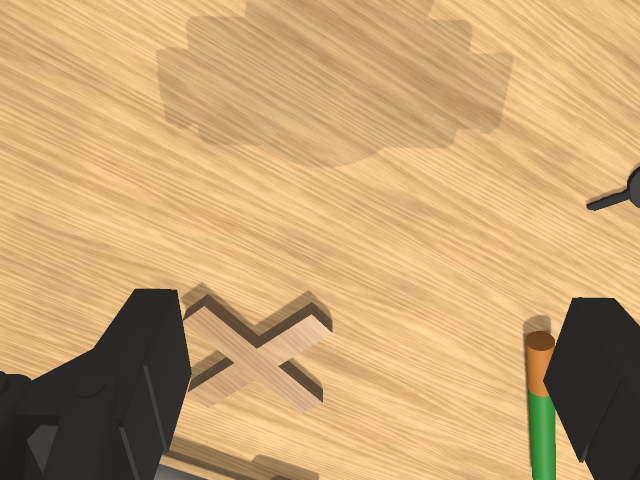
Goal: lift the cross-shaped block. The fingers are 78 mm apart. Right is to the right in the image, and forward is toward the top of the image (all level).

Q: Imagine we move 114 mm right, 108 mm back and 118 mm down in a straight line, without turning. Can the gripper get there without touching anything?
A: Yes
